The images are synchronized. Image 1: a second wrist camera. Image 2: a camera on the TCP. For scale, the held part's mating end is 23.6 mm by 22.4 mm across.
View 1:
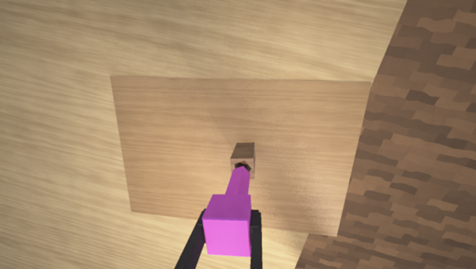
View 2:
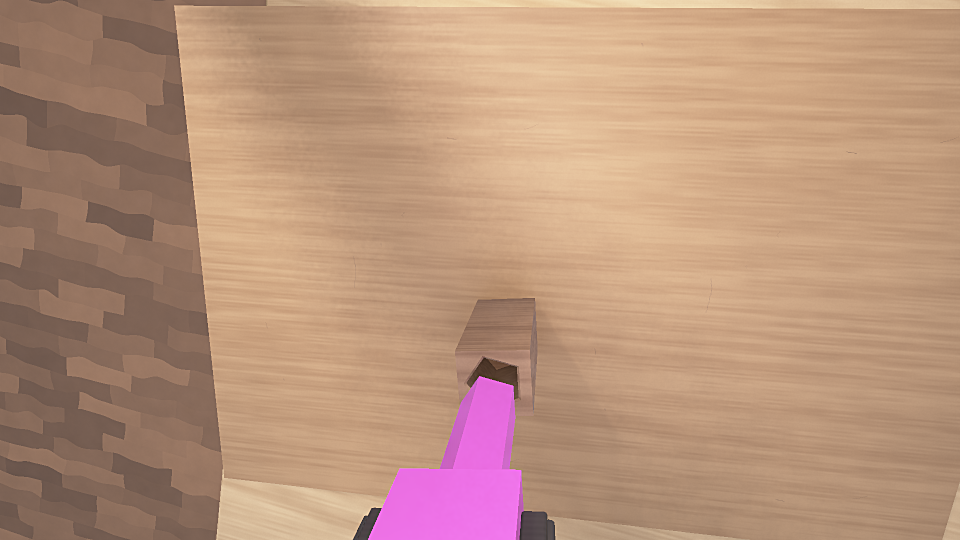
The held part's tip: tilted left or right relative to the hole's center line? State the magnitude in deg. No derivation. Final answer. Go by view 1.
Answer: 0°
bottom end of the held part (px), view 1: (241,174)
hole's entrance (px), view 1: (242,168)
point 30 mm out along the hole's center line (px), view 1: (240,179)
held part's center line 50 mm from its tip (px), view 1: (236,197)
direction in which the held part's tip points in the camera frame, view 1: [0.12, -0.25, 0.96]
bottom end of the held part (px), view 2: (490,402)
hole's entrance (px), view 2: (494,383)
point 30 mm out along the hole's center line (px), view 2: (486,418)
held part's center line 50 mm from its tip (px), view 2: (474,476)
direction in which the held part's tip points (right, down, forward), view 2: [0.12, -0.25, 0.96]
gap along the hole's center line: 16.0 mm
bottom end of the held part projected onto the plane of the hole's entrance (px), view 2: (494,384)
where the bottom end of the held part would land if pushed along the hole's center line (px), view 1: (242,168)
